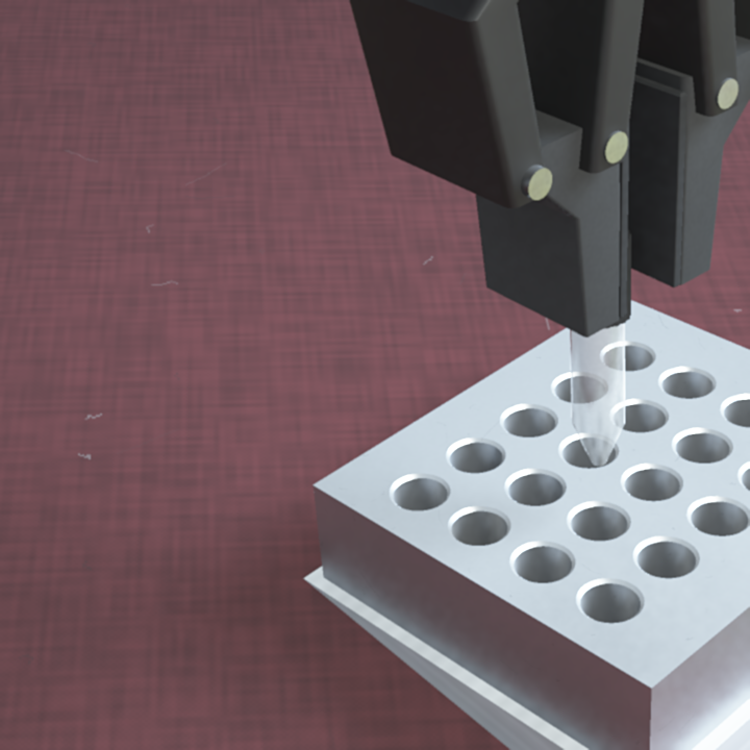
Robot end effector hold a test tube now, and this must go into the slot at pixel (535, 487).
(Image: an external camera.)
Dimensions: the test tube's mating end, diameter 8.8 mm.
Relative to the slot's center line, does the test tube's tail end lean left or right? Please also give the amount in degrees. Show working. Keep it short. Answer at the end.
Leading end at (598, 462)
20 mm back along its center line: (597, 355)
If it were straight, that would be at (599, 363)
The difference has a component of 1.8 px left
At about 6.2 px/mm, that's 1.8 / 6.2 = 0.3 mm
Its tail end leans asin(0.3 / 20) = 1° that way, so its leading end points right
Answer: Left, 1°

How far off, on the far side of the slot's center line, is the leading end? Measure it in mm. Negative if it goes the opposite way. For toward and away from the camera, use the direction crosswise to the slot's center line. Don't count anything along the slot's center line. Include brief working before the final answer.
Leading end at (598, 462), slot at (535, 487)
Gap along the axis ≈ 8.9 mm
Pushed straight in, it lands at (598, 504)
Its miss has a component of 17.3 px closer to the camera
Scale that way ≈ 3.55 px/mm
Offset = 17.3 / 3.55 = 4.9 mm
Answer: -4.9

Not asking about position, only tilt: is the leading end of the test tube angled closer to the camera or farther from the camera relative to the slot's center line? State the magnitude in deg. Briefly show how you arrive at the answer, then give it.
Leading end at (598, 462)
20 mm back along its center line: (597, 355)
If it were straight, that would be at (599, 363)
The difference has a component of 8.7 px farther from the camera
At about 3.36 px/mm, that's 8.7 / 3.36 = 2.6 mm
Its tail end leans asin(2.6 / 20) = 7° that way, so its leading end points closer to the camera
Answer: Closer, 7°
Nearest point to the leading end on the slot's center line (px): (534, 446)
